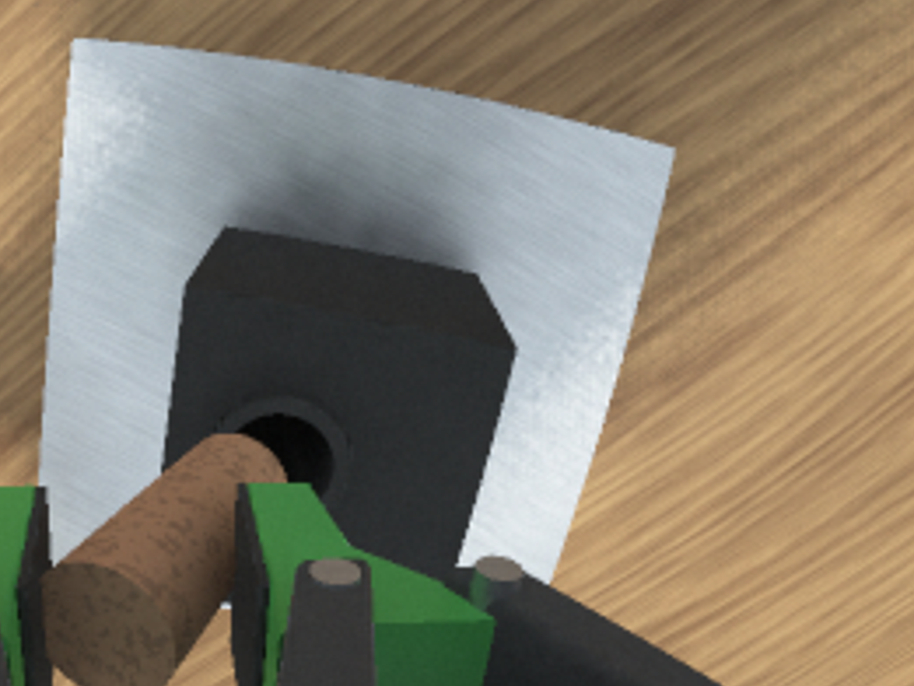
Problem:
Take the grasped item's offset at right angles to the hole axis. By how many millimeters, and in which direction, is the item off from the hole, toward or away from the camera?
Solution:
4.9 mm toward the camera

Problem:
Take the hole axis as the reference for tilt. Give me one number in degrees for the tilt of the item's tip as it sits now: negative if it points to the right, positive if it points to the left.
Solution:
-15°

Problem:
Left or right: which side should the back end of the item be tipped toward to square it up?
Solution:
Right

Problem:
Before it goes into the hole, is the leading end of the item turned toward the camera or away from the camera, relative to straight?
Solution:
toward

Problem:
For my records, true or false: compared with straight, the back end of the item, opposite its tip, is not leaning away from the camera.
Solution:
False

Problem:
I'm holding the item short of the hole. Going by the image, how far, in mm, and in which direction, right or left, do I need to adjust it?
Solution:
5.4 mm, right
